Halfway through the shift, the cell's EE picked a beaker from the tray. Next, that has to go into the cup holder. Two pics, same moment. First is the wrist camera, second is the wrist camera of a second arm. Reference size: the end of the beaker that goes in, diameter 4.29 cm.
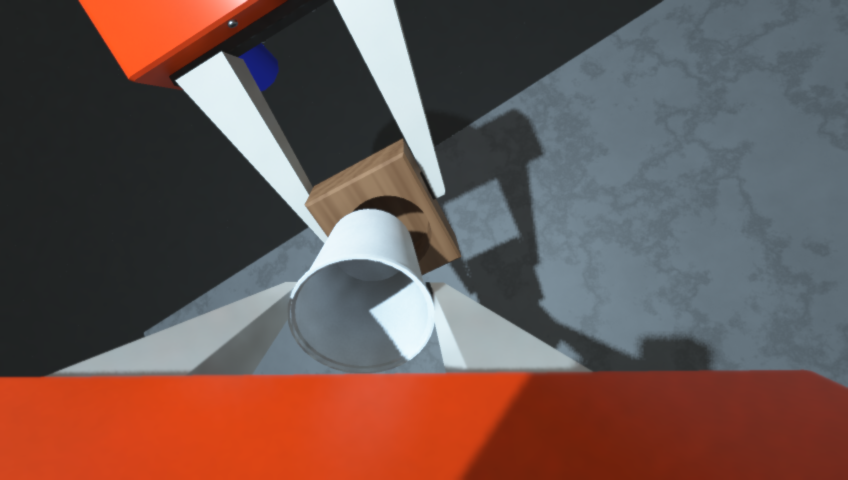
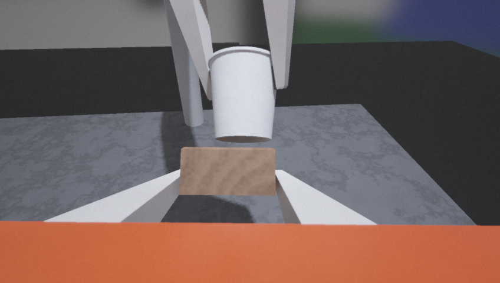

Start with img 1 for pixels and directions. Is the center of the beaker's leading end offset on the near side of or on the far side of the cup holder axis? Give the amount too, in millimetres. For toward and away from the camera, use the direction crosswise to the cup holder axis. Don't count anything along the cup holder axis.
Far side, 2.8 mm
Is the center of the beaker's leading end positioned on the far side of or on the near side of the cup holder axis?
Far side
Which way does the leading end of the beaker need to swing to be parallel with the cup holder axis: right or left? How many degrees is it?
0°
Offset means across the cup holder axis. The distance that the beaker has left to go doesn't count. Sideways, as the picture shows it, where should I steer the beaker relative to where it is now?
Further right
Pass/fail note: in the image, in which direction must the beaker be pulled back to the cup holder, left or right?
Right
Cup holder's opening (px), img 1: [388, 235]
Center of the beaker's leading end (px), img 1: [371, 247]
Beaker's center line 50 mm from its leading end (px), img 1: [363, 304]
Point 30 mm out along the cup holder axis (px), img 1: [387, 264]
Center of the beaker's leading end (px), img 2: [243, 139]
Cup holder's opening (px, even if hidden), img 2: [232, 151]
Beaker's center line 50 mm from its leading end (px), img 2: [244, 76]
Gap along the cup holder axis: 9.0 mm
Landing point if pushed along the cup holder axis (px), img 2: [243, 151]
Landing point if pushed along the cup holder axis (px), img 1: [372, 239]
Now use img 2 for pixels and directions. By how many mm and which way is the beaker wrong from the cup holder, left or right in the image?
8.5 mm right
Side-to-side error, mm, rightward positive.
8.5 mm
